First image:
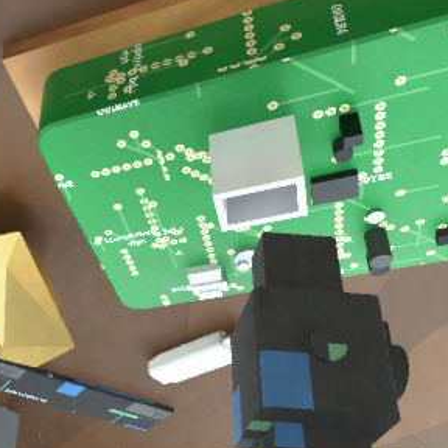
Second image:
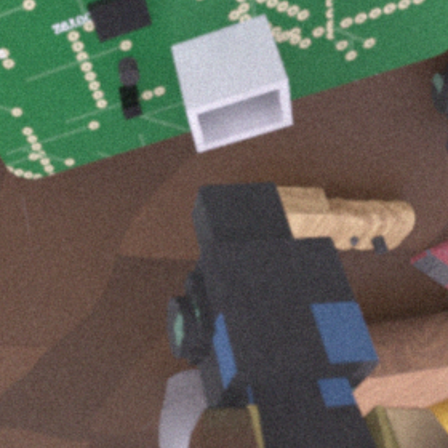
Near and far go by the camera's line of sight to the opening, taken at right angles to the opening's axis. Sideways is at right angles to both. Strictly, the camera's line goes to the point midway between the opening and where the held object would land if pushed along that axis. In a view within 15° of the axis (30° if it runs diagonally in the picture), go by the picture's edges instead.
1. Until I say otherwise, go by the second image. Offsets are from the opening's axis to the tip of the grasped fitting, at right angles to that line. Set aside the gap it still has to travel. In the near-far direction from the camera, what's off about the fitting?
It's too far from the camera.
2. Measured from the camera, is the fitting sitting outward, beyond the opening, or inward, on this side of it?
Outward
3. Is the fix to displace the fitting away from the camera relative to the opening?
No
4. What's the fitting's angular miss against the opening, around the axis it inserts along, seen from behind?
22 degrees clockwise
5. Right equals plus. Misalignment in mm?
-4.8 mm
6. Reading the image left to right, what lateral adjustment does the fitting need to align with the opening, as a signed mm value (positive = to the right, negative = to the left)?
+4.8 mm
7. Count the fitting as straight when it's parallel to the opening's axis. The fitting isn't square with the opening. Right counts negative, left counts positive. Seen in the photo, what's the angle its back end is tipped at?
-2°
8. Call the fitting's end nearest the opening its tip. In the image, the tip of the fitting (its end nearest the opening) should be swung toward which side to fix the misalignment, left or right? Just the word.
right
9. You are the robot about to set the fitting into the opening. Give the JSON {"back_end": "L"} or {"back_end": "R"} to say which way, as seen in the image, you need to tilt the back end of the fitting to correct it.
{"back_end": "L"}
